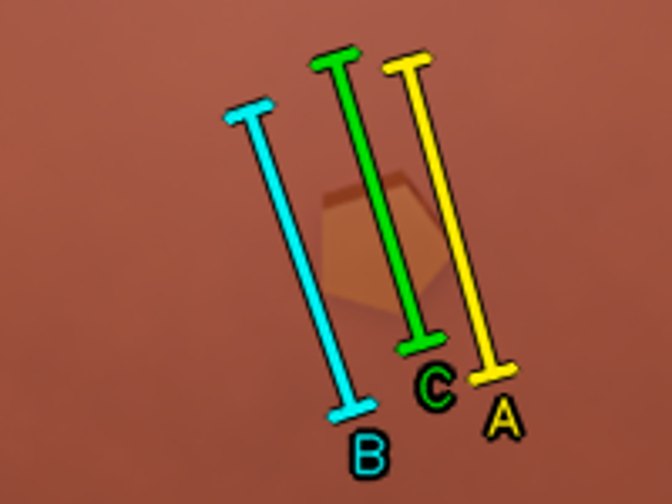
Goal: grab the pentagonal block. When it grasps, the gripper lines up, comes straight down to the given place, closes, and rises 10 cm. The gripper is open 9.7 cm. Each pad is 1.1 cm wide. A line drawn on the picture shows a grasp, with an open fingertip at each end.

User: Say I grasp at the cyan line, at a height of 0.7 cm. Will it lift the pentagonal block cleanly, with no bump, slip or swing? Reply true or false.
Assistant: false
